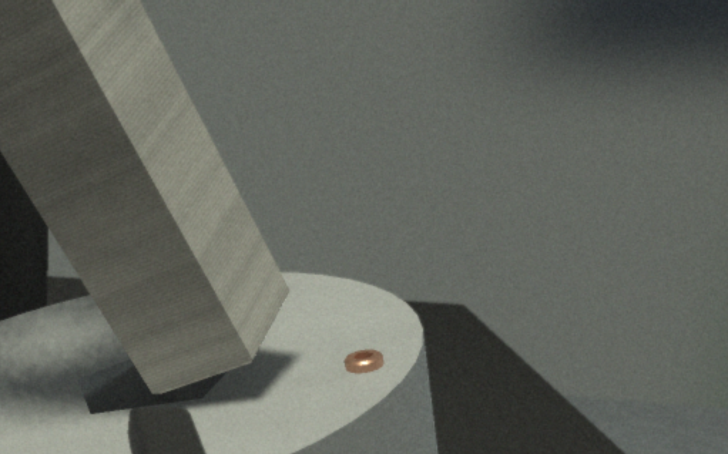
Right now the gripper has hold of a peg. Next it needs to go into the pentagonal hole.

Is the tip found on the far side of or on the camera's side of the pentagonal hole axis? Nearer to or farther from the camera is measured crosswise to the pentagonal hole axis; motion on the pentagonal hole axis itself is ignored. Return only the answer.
camera's side
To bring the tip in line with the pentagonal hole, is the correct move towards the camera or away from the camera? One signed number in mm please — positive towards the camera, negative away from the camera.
-8.5
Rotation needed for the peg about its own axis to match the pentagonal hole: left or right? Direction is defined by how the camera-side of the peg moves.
right
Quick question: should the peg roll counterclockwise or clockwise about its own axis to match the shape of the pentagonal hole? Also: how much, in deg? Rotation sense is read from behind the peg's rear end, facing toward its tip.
counterclockwise, 5°
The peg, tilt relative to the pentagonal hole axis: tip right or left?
right
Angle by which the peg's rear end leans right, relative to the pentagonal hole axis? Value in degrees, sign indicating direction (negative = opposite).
-17
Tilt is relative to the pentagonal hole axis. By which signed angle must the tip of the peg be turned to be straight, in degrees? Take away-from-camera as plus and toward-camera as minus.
-10°
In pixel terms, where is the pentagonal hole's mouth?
[155, 377]
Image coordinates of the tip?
[211, 340]
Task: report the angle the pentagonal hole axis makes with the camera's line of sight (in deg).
70°
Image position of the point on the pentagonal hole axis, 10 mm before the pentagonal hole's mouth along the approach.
[143, 323]
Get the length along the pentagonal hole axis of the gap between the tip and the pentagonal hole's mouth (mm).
7.4 mm
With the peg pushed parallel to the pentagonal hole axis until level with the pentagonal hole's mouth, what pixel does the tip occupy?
[219, 381]
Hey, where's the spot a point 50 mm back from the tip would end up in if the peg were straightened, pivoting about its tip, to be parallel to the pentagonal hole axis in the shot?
[149, 26]
